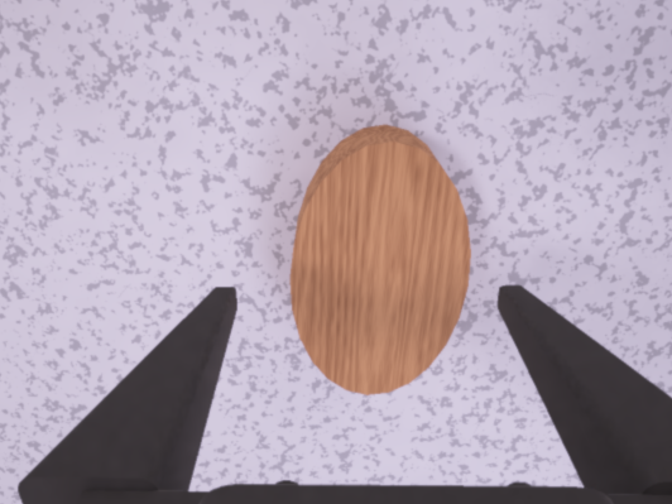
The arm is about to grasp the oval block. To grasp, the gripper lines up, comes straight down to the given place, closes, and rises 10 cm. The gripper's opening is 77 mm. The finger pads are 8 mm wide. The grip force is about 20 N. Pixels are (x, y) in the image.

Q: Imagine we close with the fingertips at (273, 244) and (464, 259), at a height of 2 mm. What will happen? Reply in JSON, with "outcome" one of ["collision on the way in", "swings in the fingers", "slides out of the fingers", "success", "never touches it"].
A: {"outcome": "success"}
